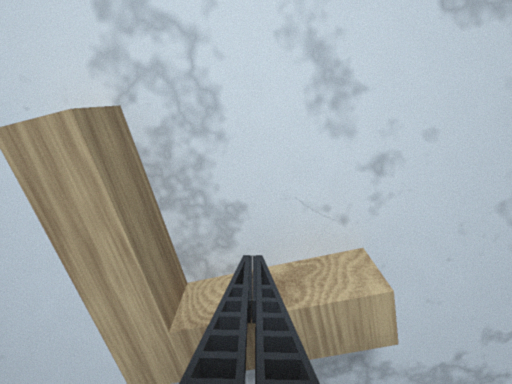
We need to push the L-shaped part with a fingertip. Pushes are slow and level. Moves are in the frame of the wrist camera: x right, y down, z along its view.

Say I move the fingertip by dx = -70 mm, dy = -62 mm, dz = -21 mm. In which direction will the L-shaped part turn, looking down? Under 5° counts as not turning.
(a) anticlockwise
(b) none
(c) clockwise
a

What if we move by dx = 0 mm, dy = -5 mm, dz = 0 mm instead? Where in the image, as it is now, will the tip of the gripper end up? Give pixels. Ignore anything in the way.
(252, 253)

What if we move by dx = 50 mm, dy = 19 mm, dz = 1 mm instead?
(372, 310)

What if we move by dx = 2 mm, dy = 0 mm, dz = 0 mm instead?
(258, 265)
